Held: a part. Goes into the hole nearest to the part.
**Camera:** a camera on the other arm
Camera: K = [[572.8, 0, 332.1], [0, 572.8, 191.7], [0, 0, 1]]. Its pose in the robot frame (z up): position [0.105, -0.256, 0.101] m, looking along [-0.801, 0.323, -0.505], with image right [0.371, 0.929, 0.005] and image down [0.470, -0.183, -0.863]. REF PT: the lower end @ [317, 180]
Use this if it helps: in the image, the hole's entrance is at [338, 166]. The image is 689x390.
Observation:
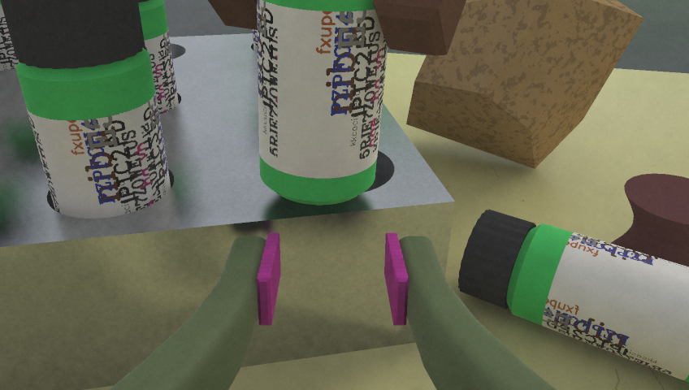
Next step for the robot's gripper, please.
Swing the part's rear end 2° to the left, pivoting on its lower end. Move the part 5 mm to the right and 12 mm further from the camera. Then push it straight in.
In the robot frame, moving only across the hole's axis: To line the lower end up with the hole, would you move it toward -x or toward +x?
-x
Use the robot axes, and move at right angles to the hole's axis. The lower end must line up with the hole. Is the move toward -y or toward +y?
+y
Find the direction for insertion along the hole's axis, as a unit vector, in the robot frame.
[0.00, 0.00, -1.00]
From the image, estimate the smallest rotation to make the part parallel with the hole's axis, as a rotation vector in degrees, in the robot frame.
[3, 0, 0]
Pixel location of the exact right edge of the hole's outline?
[394, 166]
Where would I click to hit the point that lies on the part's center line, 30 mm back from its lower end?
[322, 38]
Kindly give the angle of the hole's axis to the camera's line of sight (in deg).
62°
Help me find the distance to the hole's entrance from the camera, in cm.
13.3 cm
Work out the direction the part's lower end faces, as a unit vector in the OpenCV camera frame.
[-0.05, 0.87, 0.49]
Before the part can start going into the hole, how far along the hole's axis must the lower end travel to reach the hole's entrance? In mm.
3 mm
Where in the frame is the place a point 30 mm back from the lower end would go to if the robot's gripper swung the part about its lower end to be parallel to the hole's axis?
[316, 38]
